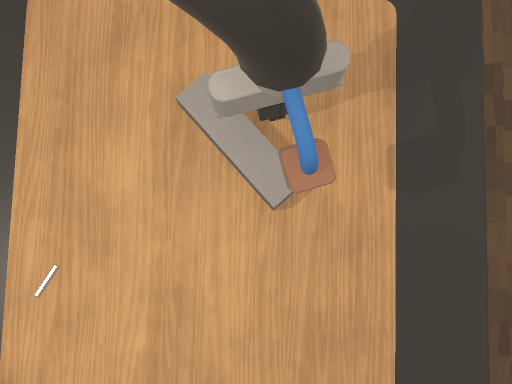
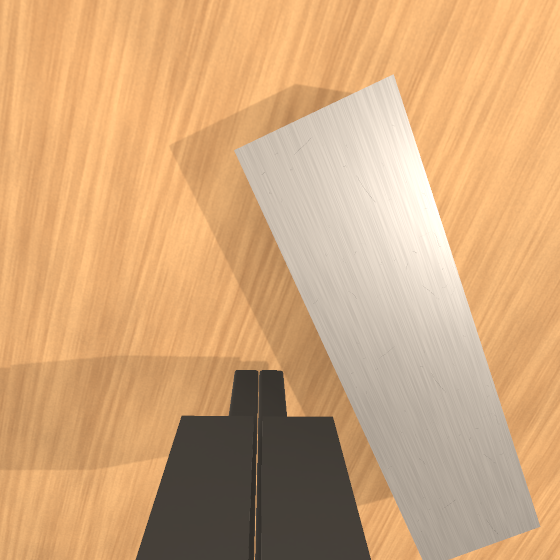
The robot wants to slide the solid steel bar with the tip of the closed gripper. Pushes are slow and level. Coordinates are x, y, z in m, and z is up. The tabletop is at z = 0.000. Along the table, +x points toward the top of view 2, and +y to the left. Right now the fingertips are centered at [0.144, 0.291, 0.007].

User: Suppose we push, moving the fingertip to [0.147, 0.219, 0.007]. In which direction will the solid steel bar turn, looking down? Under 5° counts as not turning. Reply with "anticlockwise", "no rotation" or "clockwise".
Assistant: anticlockwise

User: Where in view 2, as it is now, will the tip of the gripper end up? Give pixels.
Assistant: [474, 380]

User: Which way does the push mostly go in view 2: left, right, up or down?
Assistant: right

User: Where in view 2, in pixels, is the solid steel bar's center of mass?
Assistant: [396, 346]
